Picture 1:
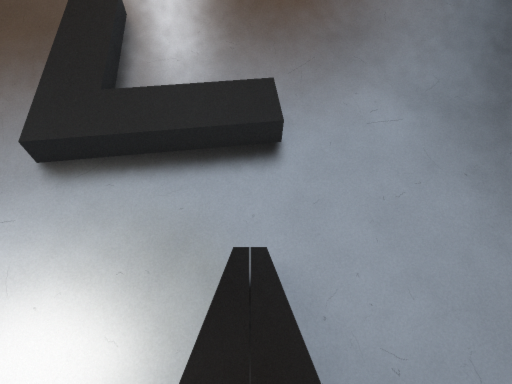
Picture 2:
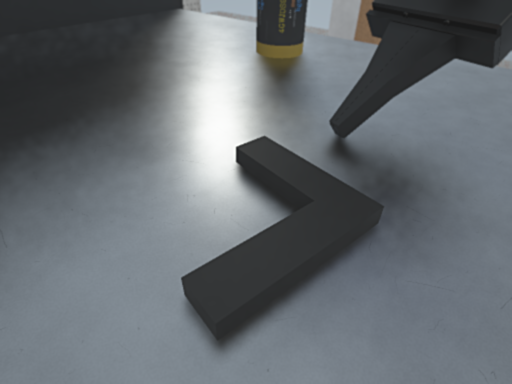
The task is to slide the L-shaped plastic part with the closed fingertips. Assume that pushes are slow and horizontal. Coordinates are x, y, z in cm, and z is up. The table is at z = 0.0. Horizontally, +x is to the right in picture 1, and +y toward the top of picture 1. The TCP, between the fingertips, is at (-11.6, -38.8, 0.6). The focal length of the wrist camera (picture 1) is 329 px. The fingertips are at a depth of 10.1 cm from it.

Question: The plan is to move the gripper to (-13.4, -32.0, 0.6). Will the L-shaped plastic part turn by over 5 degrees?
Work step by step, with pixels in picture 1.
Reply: The push goes from (249, 269) to (208, 112).
In picture 1, it goes mostly up.
The center of mass is at (125, 83).
The push's line passes right of the center of mass.
Pushing up, right of the center of mass, turns it counterclockwise.
Answer: Yes
